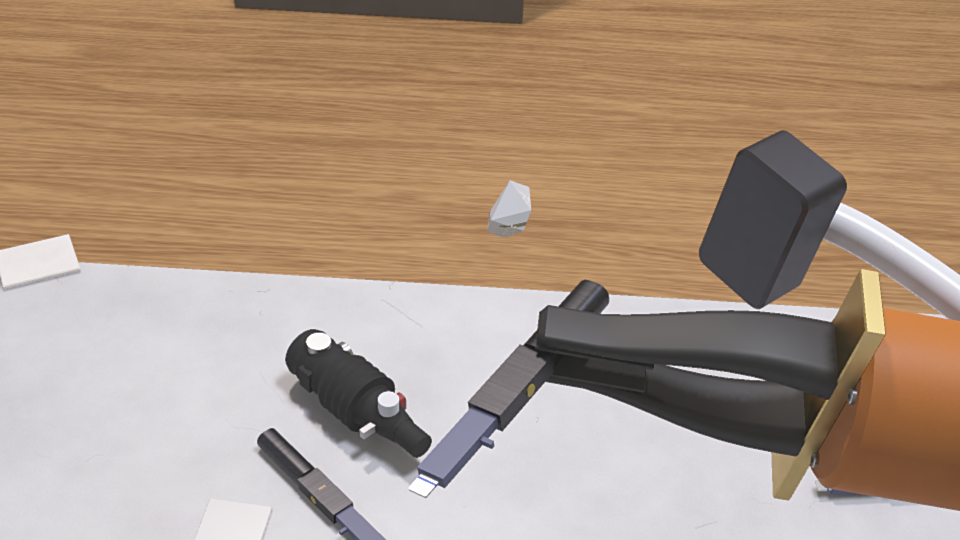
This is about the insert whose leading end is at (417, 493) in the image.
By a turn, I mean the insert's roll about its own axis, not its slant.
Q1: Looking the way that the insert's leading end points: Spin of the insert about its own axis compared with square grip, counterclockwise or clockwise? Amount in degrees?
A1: clockwise, 17 deg

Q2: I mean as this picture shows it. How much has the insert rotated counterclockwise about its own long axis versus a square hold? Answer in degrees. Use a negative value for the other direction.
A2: +17

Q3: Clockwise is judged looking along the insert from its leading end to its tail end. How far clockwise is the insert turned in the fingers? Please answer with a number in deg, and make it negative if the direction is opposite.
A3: -17
